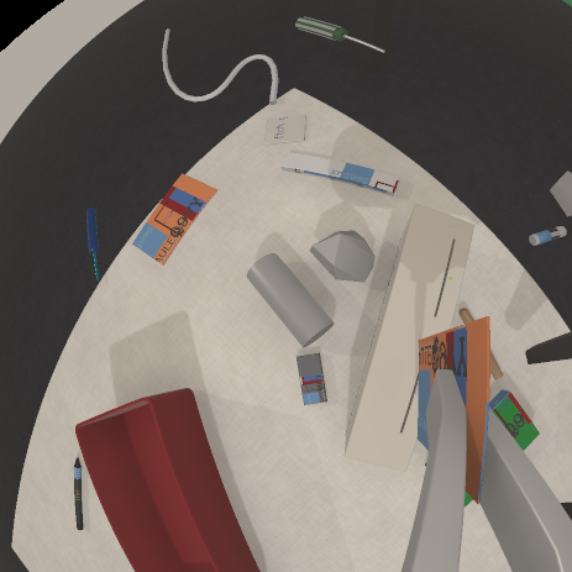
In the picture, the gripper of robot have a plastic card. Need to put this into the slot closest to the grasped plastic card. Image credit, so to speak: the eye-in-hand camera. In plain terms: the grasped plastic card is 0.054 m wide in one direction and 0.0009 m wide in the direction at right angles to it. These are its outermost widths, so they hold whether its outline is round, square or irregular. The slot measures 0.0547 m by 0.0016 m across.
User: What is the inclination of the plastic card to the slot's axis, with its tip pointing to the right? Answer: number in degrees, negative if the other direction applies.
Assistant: -1
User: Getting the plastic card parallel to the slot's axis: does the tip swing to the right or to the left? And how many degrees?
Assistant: right, 1°
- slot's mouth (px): (414, 390)
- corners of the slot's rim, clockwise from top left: (425, 348), (427, 349), (402, 432), (400, 431)
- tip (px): (419, 390)
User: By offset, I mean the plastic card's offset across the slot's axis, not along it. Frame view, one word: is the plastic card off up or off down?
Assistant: up
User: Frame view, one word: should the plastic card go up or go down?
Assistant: down
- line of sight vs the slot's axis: 13°
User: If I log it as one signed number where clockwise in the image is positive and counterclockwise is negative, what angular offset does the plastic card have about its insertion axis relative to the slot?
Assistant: -16°
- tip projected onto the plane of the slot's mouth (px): (412, 386)
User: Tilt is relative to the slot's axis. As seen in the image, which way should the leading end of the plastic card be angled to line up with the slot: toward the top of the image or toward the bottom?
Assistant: top
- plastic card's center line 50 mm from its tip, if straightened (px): (445, 403)
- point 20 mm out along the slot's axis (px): (421, 394)
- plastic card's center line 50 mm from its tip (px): (448, 400)
